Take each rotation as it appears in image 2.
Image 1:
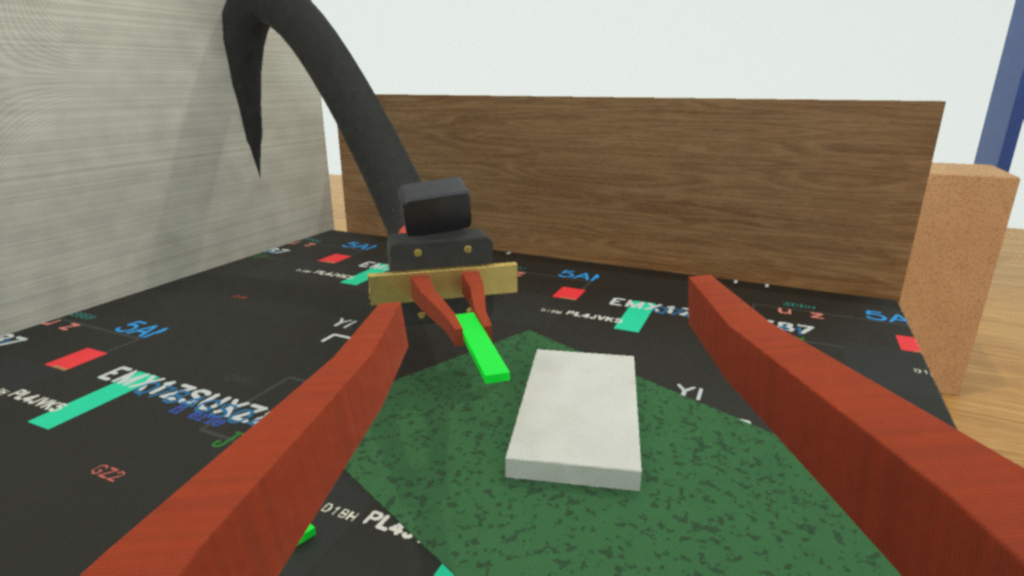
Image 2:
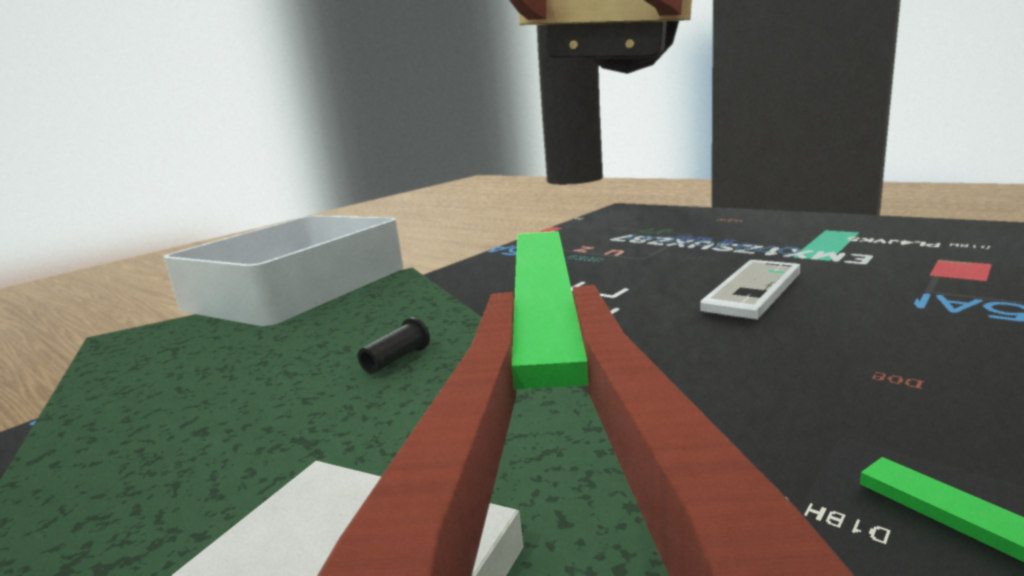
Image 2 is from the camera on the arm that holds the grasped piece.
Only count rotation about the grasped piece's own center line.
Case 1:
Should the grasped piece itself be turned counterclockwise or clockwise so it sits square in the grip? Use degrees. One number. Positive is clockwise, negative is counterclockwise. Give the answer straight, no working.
-1
